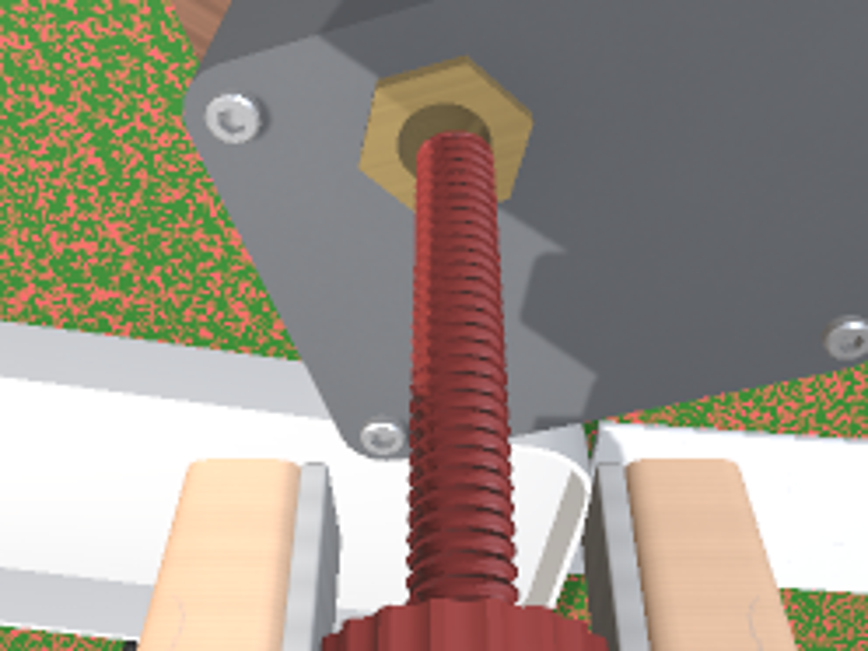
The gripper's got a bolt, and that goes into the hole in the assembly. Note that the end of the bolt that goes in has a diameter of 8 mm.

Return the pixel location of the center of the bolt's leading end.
[455, 157]
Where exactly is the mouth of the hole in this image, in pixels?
[444, 145]
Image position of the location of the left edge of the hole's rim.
[397, 145]
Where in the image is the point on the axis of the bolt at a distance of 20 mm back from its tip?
[457, 316]
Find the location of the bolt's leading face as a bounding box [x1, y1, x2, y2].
[416, 128, 493, 185]
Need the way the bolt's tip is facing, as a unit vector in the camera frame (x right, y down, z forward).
[0.01, -0.73, 0.69]
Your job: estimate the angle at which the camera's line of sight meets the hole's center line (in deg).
29
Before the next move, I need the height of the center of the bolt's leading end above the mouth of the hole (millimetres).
1.0
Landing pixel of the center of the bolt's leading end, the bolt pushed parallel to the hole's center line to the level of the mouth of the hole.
[455, 153]
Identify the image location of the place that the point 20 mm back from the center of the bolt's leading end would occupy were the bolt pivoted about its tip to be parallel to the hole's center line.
[456, 278]
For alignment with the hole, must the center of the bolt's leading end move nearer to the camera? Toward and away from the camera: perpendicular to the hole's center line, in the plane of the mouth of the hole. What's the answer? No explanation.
yes
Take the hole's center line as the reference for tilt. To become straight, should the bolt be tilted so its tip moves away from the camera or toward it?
It should be tilted so its tip moves away from the camera.
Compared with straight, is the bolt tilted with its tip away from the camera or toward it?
It's tilted with its tip toward the camera.
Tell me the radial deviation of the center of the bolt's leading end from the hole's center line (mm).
1.3
